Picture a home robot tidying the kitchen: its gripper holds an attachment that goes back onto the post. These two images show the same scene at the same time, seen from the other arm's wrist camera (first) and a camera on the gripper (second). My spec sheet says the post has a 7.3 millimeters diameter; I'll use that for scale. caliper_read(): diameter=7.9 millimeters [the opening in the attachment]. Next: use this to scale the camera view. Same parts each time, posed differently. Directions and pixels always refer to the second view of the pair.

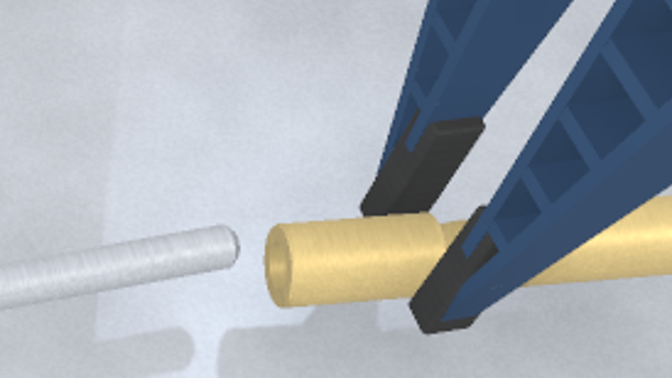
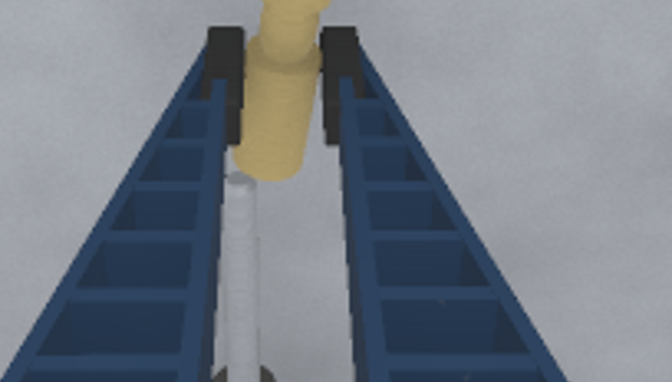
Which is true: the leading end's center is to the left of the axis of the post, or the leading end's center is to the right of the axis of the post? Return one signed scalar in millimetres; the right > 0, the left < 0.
6

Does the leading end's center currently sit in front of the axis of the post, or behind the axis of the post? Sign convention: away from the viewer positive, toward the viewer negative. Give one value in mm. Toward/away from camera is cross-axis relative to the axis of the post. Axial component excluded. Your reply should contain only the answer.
0

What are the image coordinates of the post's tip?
(237, 178)

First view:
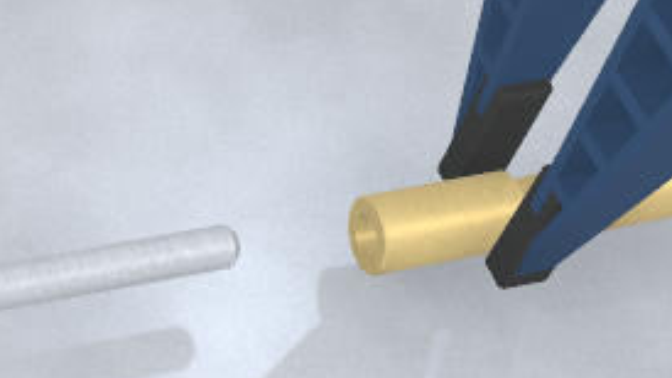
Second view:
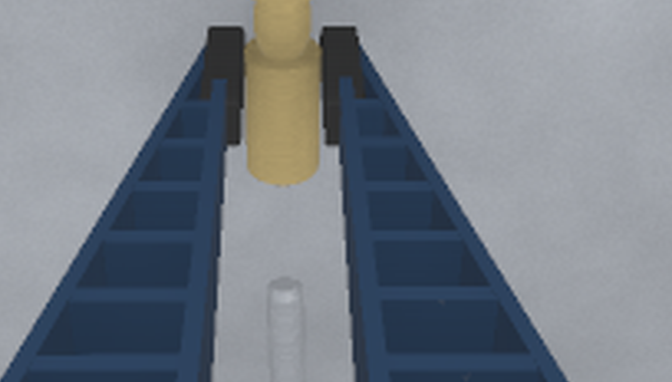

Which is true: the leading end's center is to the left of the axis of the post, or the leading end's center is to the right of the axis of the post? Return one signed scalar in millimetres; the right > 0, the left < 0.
0

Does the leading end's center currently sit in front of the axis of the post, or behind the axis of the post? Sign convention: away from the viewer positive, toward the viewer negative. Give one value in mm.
4

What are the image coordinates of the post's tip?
(284, 284)
